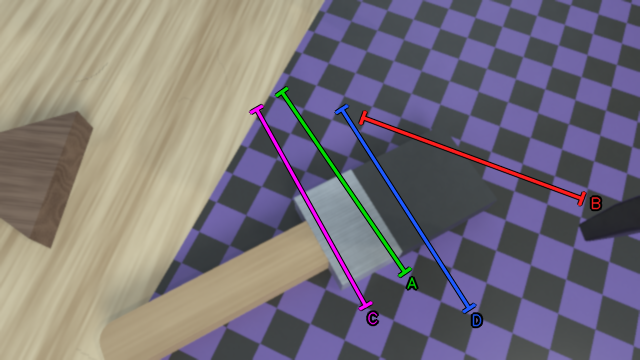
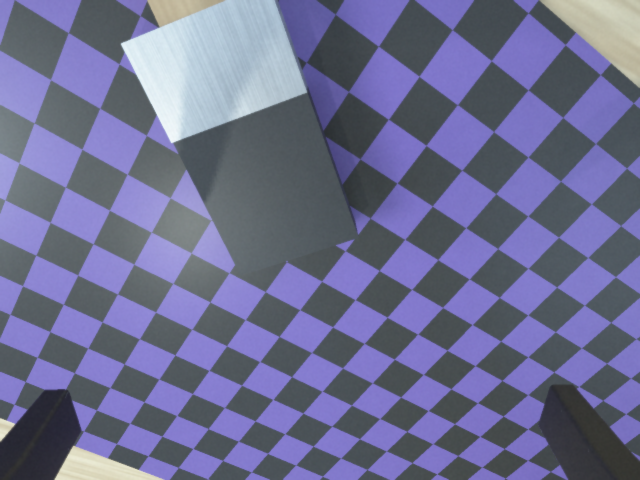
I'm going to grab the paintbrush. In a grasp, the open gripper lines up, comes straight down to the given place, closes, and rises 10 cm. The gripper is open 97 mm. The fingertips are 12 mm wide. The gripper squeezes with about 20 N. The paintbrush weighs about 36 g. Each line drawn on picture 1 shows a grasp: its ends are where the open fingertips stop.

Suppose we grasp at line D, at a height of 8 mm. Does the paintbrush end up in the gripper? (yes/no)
yes
